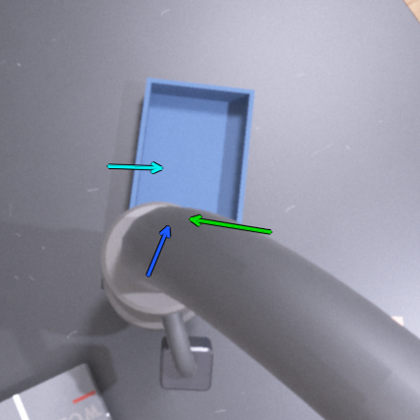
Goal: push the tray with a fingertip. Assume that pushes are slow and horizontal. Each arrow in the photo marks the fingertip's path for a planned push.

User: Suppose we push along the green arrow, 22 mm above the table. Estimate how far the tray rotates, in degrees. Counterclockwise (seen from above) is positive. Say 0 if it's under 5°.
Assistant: -23
